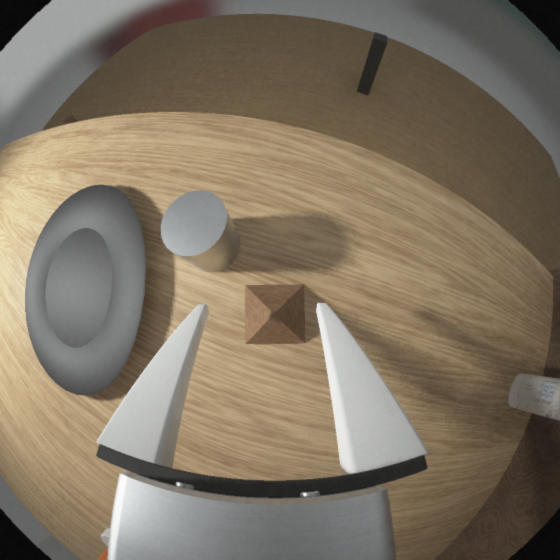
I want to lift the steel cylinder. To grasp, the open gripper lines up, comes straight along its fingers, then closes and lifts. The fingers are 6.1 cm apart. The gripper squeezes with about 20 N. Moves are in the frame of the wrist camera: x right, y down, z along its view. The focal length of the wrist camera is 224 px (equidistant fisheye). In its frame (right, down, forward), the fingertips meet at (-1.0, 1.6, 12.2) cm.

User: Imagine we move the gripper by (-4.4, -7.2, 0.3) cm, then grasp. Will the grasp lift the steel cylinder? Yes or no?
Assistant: No

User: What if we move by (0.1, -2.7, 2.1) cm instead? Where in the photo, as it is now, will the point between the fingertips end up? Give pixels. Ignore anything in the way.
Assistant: (265, 261)

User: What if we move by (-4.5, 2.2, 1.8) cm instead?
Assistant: (197, 336)
